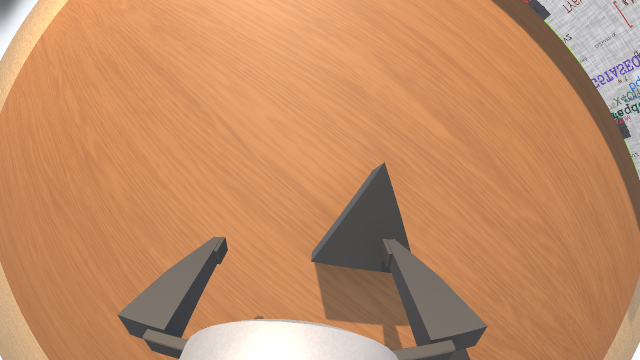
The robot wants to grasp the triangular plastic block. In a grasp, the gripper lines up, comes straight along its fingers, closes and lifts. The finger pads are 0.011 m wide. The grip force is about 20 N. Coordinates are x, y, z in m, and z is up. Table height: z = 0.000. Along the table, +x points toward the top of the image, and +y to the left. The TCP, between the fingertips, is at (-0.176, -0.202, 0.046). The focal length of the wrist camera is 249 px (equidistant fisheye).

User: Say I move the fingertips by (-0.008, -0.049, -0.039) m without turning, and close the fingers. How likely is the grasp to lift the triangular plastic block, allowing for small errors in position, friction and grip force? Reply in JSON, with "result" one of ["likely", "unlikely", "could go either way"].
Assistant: {"result": "likely"}
